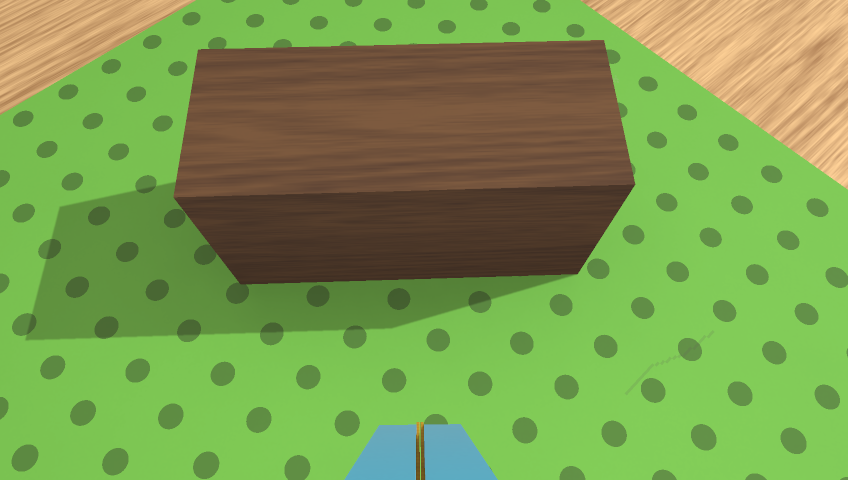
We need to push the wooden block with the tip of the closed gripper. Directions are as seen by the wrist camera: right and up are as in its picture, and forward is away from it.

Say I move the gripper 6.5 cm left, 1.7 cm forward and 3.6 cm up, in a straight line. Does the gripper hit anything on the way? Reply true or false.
false

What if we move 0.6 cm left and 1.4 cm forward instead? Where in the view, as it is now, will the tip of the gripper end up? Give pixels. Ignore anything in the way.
(392, 418)
